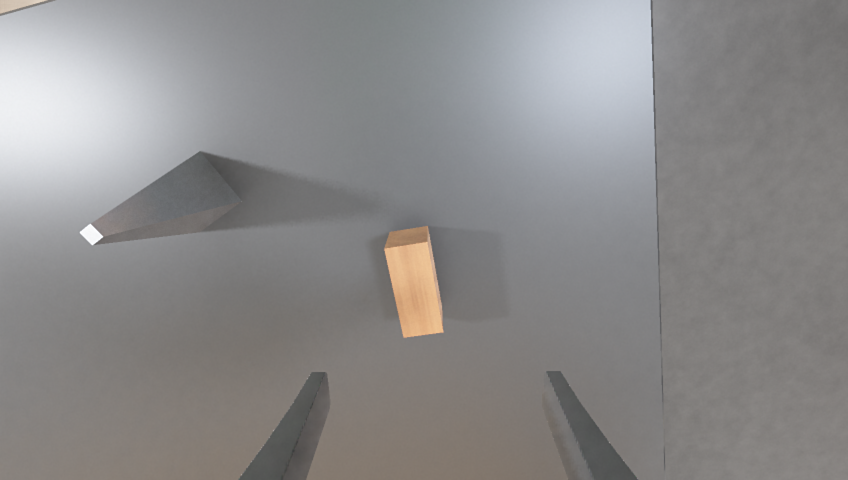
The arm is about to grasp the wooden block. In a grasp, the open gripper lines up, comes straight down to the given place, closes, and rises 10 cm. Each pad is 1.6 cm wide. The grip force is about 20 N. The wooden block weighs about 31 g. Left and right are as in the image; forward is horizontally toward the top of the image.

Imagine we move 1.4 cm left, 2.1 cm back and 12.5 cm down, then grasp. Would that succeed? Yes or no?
Yes
